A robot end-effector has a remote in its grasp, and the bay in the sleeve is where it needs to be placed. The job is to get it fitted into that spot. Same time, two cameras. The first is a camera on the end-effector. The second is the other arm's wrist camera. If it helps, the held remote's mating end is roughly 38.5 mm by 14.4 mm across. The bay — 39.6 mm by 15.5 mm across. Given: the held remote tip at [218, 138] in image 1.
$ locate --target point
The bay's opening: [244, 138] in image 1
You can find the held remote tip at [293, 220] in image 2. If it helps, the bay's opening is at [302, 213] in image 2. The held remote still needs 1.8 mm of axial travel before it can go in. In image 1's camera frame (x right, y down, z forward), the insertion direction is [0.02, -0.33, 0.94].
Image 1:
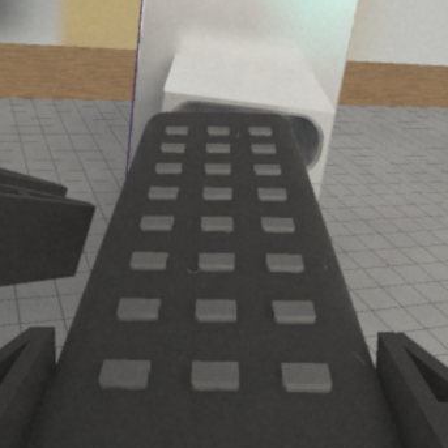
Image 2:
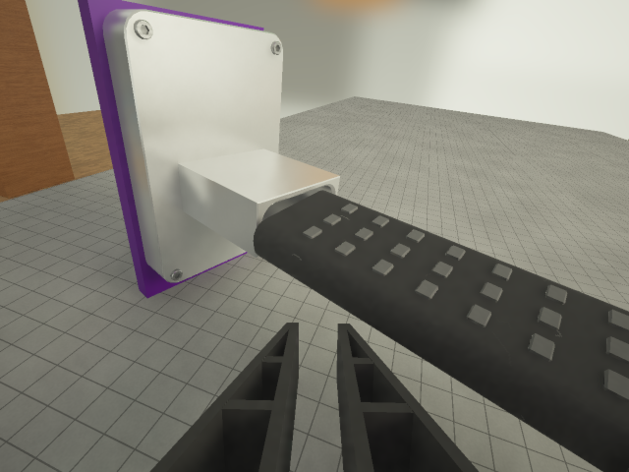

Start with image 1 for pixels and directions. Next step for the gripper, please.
Roll the remote 6.9° clockwise, as seen from its rear end. Move the remote 6.7 mm to the right and 1.1 mm further from the camera. Then slide it straight in.
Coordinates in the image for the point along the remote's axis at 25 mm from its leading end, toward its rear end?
[217, 174]
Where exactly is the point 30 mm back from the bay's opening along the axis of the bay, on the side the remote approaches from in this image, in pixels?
[248, 182]
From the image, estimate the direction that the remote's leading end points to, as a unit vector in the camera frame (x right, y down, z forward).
[0.02, -0.33, 0.94]
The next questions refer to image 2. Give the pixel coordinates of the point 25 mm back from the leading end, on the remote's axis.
[350, 248]
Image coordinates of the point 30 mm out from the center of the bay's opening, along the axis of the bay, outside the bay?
[370, 245]
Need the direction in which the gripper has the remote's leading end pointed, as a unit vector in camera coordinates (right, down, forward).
[-0.76, -0.38, 0.53]
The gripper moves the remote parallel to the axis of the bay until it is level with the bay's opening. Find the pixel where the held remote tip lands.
[289, 218]
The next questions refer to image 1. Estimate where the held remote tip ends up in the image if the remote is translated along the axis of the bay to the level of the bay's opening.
[218, 135]
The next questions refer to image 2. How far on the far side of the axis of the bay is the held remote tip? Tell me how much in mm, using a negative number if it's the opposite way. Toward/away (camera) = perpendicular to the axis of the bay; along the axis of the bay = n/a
-5.7
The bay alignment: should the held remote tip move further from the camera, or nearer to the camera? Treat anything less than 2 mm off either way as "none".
further
